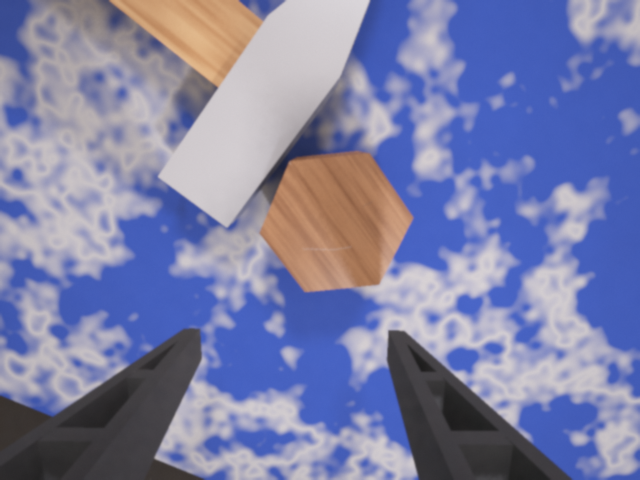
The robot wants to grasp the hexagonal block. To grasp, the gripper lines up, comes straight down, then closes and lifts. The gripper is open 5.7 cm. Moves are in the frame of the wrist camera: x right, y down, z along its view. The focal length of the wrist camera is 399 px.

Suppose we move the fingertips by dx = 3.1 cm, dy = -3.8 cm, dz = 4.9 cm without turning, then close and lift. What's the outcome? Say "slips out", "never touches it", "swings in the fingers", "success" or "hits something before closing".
hits something before closing

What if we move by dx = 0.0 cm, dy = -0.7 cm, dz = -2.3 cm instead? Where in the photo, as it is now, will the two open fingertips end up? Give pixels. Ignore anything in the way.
(174, 341) and (402, 343)

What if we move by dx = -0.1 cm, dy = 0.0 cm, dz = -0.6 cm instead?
(191, 349) and (387, 350)

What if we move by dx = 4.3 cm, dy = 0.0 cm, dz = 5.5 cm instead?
(336, 311) and (464, 312)

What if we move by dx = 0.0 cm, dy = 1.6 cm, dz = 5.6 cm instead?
(238, 345) and (366, 347)

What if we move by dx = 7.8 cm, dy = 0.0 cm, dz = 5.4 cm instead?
(414, 312) and (543, 313)
